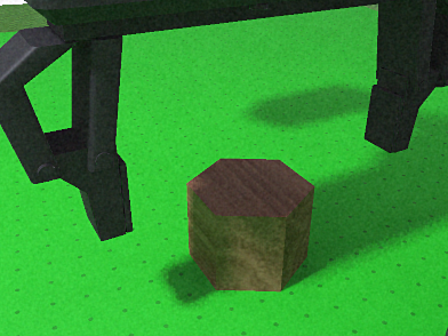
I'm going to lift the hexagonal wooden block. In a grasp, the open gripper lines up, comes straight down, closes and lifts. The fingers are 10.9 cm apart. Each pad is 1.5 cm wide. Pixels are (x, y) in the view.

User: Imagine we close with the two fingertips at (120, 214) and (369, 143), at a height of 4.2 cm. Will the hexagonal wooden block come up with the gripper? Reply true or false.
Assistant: false
